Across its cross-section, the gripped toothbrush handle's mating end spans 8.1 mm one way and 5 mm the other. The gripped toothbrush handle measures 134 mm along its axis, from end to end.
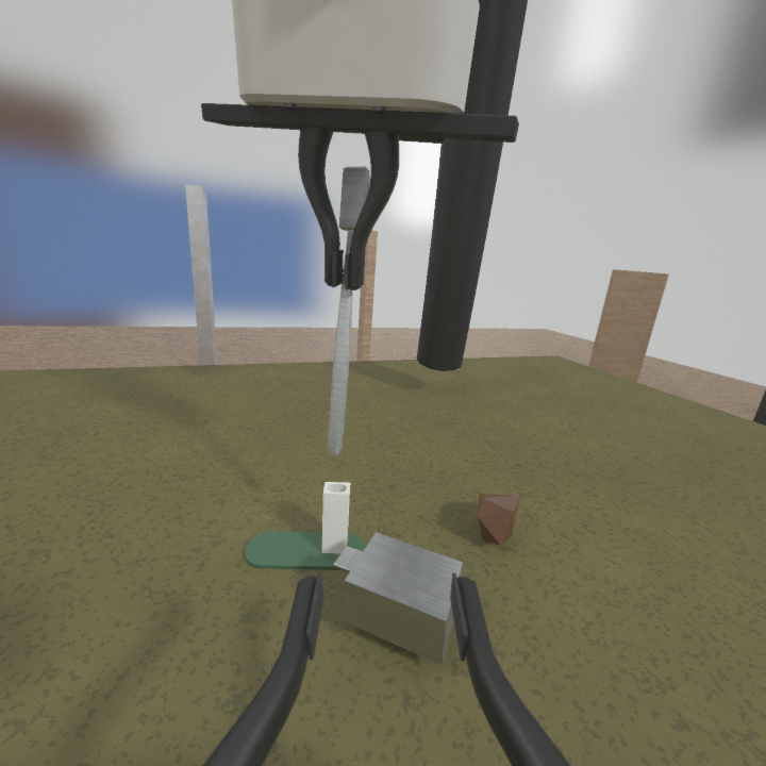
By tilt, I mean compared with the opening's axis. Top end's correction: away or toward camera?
toward
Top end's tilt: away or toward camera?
away
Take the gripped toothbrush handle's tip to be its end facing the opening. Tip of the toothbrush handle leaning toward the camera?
Yes
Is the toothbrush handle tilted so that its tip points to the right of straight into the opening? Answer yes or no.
no
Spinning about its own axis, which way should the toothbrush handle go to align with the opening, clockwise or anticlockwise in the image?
It should go anticlockwise.
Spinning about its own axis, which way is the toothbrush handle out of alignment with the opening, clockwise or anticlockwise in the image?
It's out clockwise.
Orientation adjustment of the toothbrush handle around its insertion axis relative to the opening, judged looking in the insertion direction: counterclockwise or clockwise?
counterclockwise
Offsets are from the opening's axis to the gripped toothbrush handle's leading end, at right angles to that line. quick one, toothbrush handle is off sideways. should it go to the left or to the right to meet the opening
to the right
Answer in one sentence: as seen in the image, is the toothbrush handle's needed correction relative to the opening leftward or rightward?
Its needed correction is rightward.
